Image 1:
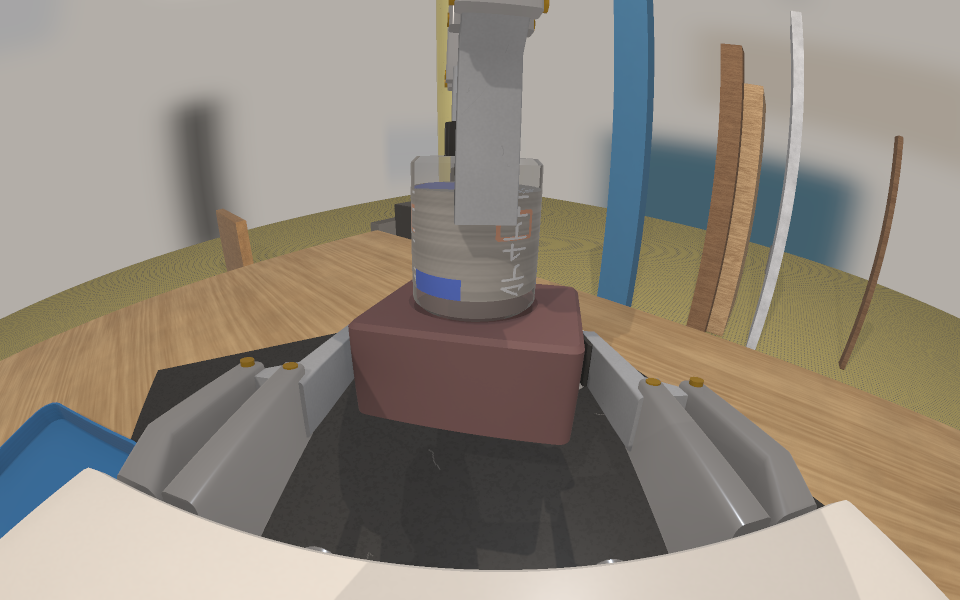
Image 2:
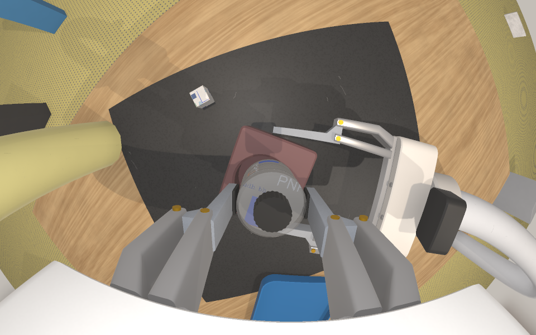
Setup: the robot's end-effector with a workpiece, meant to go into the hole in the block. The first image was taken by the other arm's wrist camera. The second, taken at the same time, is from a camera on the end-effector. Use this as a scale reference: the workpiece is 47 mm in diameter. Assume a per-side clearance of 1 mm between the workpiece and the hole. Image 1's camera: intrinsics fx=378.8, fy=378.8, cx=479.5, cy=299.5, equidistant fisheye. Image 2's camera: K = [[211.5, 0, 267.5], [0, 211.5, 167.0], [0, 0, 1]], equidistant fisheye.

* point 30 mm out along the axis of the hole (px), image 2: [258, 193]
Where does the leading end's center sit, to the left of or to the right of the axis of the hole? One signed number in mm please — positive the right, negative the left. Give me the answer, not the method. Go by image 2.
7.1
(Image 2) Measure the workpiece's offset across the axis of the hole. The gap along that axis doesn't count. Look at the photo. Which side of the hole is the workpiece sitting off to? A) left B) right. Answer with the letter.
B
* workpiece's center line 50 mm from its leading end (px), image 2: [271, 205]
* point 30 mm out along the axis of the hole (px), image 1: [474, 226]
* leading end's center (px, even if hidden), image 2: [268, 184]
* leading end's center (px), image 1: [473, 298]
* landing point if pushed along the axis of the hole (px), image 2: [268, 183]
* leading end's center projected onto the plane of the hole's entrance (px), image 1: [473, 304]
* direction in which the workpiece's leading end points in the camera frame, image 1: [-0.03, 0.93, 0.38]
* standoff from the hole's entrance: 2.6 mm
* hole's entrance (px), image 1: [473, 299]
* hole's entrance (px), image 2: [260, 183]
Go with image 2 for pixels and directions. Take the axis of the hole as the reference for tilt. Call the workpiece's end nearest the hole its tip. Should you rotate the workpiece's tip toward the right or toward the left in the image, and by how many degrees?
Toward the right, 4°
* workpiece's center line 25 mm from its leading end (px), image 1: [475, 235]
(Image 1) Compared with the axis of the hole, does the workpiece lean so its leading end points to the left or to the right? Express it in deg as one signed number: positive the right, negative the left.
0
